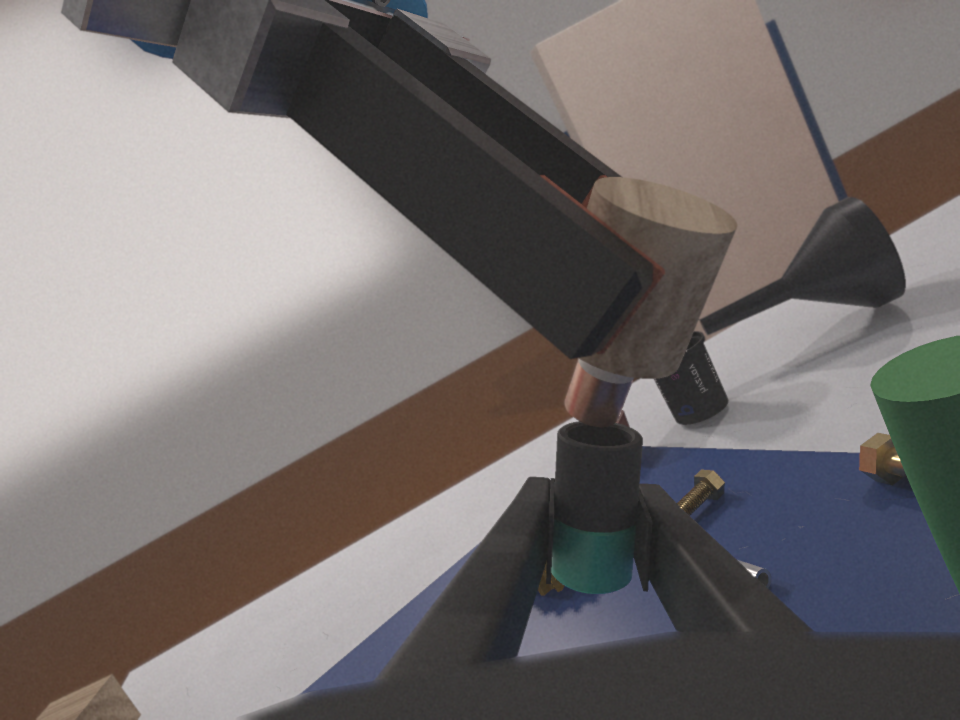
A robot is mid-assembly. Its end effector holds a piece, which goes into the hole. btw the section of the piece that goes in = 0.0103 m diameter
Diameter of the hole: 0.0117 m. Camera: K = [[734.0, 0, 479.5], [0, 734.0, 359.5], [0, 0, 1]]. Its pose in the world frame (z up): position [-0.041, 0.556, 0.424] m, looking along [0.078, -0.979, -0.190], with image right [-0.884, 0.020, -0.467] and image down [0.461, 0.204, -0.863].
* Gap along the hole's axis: 4 mm
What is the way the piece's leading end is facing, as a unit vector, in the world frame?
[0.62, -0.31, -0.72]
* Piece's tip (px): (590, 411)
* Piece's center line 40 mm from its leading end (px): (665, 203)
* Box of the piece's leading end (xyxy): [565, 395, 616, 427]
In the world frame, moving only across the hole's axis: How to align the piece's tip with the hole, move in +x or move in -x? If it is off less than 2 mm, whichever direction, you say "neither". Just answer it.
neither
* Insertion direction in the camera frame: [-0.02, 0.97, 0.25]
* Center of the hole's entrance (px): (599, 433)
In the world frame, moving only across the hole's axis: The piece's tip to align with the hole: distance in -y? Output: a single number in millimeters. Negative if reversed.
-2
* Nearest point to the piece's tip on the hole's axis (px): (601, 414)
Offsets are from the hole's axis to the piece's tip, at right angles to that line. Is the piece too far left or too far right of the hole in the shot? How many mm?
Left, 2 mm
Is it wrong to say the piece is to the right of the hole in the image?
Yes
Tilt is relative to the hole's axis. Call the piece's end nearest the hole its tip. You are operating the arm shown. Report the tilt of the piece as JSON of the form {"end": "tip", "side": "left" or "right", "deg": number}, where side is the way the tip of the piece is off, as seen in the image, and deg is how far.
{"end": "tip", "side": "left", "deg": 13.8}
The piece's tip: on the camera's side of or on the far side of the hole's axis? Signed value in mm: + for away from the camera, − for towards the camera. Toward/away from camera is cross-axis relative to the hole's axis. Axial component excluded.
+2
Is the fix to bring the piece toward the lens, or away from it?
Toward the lens, 2 mm.
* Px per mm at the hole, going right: 5.6
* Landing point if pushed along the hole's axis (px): (589, 429)
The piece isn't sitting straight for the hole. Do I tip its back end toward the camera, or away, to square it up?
Away
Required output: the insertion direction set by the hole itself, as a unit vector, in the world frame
[0.48, -0.04, -0.87]
